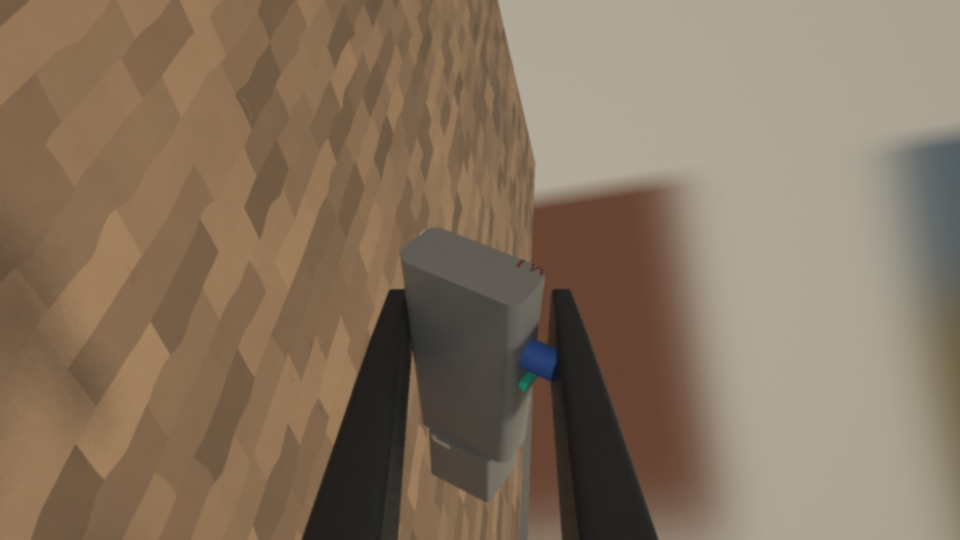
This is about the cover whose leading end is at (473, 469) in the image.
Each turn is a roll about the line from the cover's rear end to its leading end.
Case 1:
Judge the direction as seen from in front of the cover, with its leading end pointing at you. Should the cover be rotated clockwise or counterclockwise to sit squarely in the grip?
clockwise
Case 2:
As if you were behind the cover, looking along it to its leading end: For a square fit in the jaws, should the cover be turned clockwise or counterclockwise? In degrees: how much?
32° counterclockwise
